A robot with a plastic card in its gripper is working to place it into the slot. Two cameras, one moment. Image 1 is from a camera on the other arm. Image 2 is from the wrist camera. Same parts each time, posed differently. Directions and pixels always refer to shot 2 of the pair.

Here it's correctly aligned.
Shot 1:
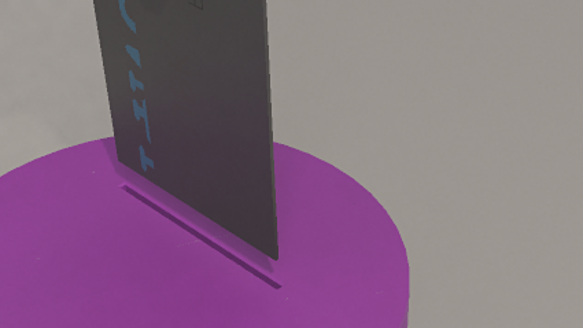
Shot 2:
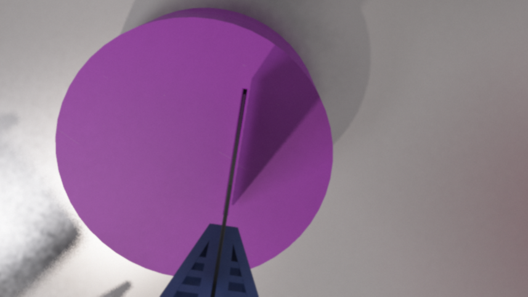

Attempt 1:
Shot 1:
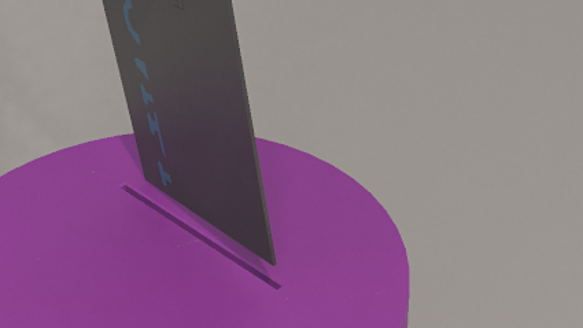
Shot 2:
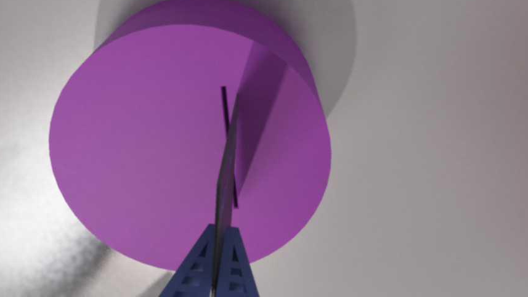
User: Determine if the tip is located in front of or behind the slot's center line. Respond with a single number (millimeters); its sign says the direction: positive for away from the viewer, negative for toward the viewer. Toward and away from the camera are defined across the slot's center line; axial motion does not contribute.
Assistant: 2
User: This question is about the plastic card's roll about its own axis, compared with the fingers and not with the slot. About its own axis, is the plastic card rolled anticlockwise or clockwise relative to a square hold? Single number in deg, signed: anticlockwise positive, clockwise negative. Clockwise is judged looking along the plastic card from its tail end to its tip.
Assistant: 5
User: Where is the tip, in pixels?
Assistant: x=234, y=160
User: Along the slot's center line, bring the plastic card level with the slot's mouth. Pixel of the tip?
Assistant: x=234, y=155
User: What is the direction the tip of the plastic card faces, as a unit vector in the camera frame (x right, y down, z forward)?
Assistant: [-0.01, -0.28, 0.96]

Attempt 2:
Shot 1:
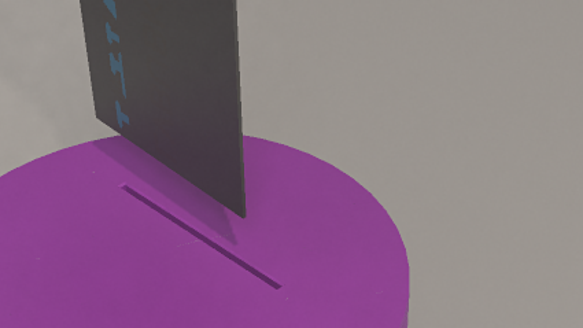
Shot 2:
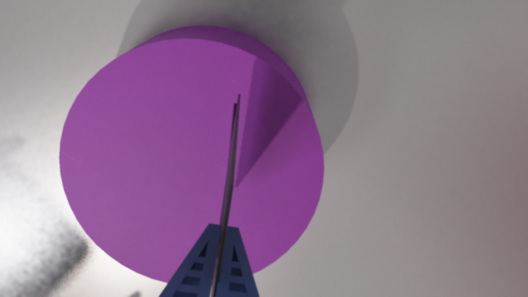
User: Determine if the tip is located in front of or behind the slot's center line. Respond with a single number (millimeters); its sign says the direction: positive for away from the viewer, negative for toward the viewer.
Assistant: -8
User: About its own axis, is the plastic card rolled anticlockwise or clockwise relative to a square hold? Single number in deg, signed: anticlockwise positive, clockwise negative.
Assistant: 0
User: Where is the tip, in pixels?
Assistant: x=229, y=159
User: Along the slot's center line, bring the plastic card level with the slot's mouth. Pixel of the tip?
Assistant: x=232, y=147
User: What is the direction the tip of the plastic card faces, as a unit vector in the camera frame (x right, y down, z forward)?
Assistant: [-0.03, -0.28, 0.96]

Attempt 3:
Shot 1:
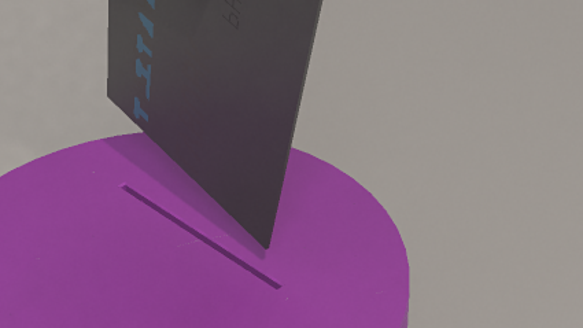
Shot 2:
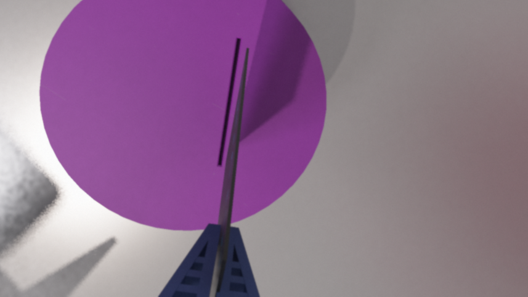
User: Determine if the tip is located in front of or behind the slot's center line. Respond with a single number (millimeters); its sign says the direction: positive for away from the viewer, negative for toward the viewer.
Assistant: -3
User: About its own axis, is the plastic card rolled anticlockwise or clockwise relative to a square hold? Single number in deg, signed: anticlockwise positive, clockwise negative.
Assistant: -2
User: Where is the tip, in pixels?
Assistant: x=236, y=109
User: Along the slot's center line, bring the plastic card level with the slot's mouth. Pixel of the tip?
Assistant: x=234, y=96
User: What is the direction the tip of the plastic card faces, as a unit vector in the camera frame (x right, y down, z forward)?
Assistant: [0.02, -0.63, 0.78]

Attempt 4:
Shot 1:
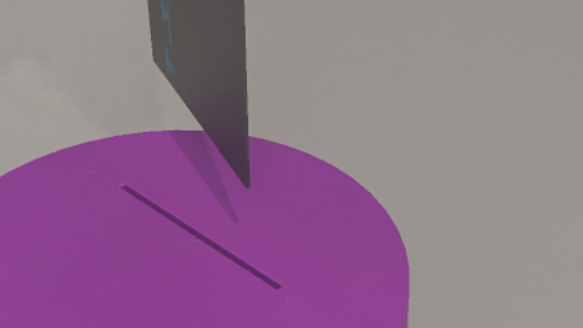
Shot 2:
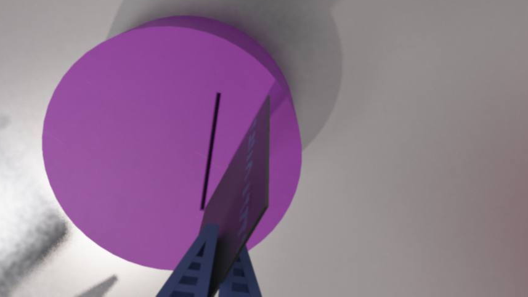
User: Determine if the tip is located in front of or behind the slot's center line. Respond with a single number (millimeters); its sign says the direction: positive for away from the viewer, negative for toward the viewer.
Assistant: -10
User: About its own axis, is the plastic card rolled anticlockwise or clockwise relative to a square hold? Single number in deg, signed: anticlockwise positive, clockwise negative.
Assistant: -19
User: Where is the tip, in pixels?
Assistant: x=236, y=153
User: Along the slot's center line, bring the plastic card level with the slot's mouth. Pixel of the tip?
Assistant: x=239, y=137
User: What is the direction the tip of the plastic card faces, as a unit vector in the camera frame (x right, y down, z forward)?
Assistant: [0.01, -0.32, 0.95]
